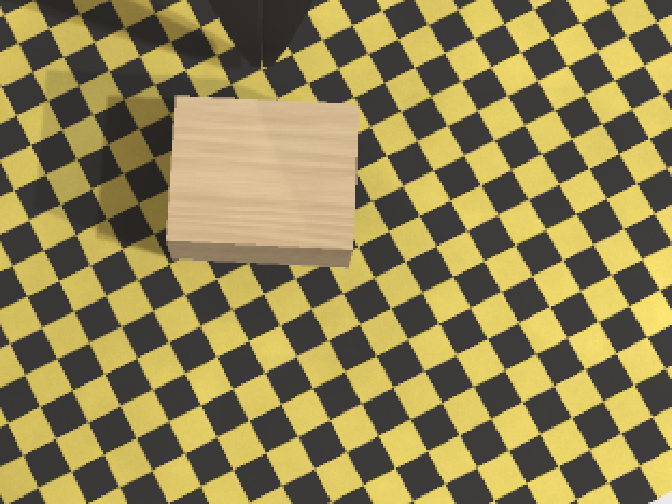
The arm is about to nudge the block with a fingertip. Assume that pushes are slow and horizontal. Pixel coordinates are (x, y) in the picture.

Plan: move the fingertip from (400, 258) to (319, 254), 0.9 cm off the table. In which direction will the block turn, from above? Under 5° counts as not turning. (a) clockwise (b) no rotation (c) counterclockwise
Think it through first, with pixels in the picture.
In the picture, it goes mostly left.
The center of mass is at (263, 183).
The push's line passes below the center of mass.
Pushing left, below the center of mass, turns it clockwise.
Answer: a
